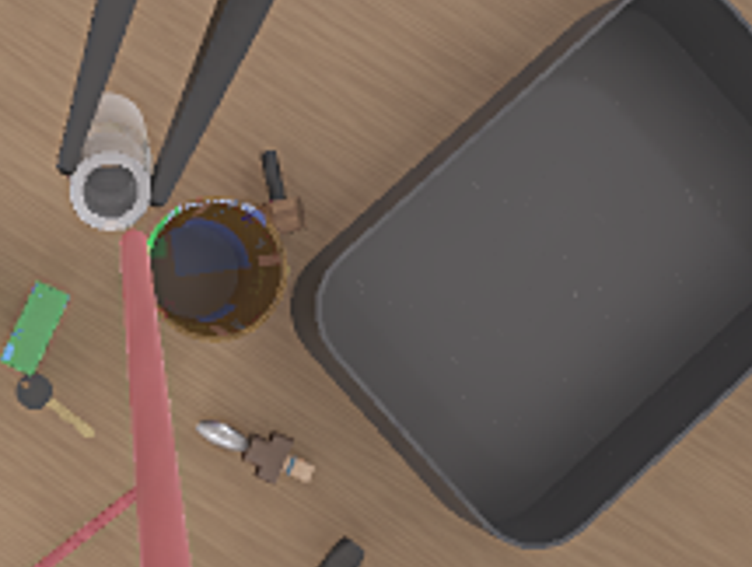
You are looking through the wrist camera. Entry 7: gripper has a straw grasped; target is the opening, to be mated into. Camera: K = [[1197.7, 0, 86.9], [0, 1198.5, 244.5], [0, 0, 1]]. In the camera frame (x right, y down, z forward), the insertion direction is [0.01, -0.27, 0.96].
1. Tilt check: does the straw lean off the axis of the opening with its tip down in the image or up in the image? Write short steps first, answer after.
Tip at (133, 242)
50 mm back along its center line: (141, 325)
If it were straight, that would be at (141, 314)
The difference has a component of 11.0 px down in the image
At about 5.03 px/mm, that's 11.0 / 5.03 = 2.2 mm
Its tail end leans asin(2.2 / 50) = 3° that way, so its tip points up in the image
Final answer: Up

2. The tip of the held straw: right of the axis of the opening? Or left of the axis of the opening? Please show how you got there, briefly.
Tip at (133, 242), opening at (110, 191)
Gap along the axis ≈ 50.1 mm
Pushed straight in, it lands at (127, 192)
Its miss has a component of 17.1 px right
Scale that way ≈ 3.72 px/mm
Offset = 17.1 / 3.72 = 4.6 mm
Final answer: Right
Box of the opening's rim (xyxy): [82, 163, 138, 218]
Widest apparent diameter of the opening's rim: 56 px
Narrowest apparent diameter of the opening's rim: 54 px
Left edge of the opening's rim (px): (82, 191)
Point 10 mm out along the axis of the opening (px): (111, 200)
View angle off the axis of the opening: 13°
